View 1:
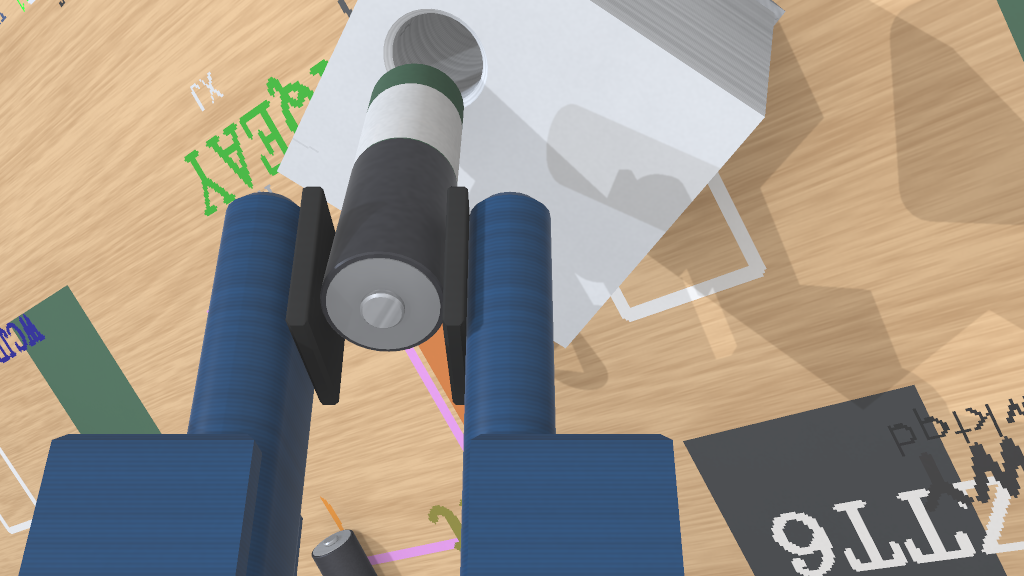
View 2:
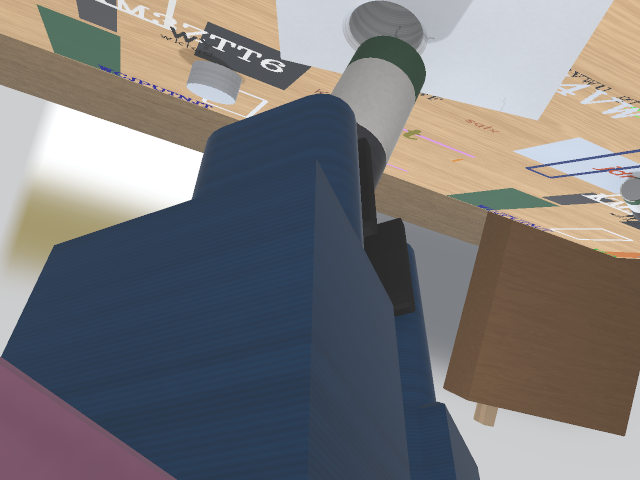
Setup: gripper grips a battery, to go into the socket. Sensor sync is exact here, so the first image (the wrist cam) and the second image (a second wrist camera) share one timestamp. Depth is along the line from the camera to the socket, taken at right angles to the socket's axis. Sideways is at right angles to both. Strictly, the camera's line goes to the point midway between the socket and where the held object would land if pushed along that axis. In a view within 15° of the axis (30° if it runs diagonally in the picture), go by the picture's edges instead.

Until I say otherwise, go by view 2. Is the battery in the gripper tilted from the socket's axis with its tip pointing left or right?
right
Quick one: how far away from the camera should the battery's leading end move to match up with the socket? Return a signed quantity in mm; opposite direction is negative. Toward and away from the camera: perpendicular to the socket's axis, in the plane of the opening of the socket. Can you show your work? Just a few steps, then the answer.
View 2: tip at (389, 68), socket at (384, 34)
View 1: tip at (417, 106), socket at (435, 62)
Let g be the gap along the axis, d the offset away from view 2's camera, and s the offset to the right in view 2
s ≈ 2.9 mm
In view 2 it looks 5.4 mm out along the axis: 0.75 g + 0.67 d - 0.01 s = 5.4
In view 1 it looks 1.9 mm across the axis (right is positive): -1.0 d + 0.04 s = 1.9
Solving: g = 8.8 mm, d = -1.8 mm
Answer: 1.8
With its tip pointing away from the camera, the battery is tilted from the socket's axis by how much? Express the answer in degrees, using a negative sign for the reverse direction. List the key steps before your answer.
If it were straight, the battery would be seen about 51° from end-on
It's seen about 40° from end-on
Its rear end leans 51 - 40 = 11° towards the camera, so its tip points away from the camera
Answer: 11
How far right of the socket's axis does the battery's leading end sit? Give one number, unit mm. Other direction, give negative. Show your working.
Tip at (389, 68), socket at (384, 34)
Gap along the axis ≈ 8.9 mm
Pushed straight in, it lands at (400, 32)
Its miss has a component of 14.8 px right
Scale that way ≈ 5.05 px/mm
Offset = 14.8 / 5.05 = 2.9 mm
Answer: 2.9
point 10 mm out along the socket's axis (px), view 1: (414, 88)
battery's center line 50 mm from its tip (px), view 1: (383, 305)
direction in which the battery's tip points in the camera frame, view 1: [0.00, -0.60, 0.80]
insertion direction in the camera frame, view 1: [0.24, -0.58, 0.78]
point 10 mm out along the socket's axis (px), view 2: (372, 74)
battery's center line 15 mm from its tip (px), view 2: (363, 118)
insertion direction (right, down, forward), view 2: [0.28, -0.89, 0.36]
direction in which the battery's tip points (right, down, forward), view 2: [0.38, -0.75, 0.54]
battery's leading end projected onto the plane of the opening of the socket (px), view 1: (435, 82)
